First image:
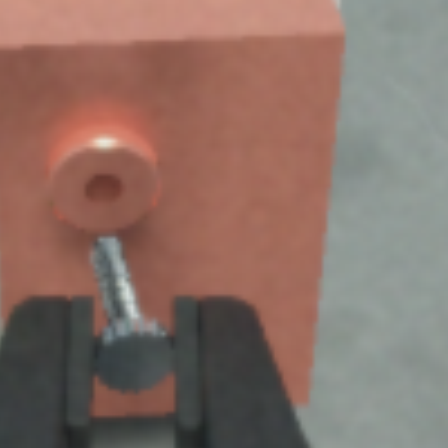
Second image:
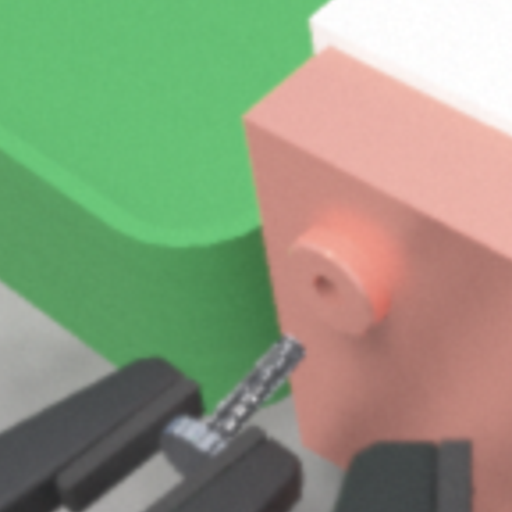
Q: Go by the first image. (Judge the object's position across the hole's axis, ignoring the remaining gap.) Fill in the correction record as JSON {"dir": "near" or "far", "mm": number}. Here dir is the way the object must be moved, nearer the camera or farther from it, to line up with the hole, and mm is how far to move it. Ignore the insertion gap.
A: {"dir": "near", "mm": 3.1}

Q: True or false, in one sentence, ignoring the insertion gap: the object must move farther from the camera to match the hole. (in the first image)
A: False, it must not move farther from the camera.

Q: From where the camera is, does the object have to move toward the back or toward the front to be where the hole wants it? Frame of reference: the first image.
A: front

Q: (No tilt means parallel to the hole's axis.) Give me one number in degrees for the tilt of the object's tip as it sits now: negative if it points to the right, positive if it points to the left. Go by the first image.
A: +5°

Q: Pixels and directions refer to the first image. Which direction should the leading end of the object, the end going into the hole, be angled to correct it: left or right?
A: right

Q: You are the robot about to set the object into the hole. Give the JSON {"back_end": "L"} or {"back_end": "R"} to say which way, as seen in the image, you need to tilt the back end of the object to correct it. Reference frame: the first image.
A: {"back_end": "L"}
